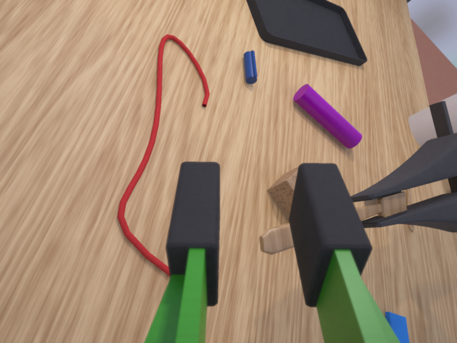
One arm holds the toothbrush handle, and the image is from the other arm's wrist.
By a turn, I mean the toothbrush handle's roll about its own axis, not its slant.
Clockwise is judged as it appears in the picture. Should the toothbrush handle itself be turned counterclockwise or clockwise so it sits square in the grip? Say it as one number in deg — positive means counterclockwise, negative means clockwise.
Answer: 8.6

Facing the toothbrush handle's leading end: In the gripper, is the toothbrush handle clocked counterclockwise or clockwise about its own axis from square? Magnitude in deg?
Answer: Clockwise, 8.6 degrees
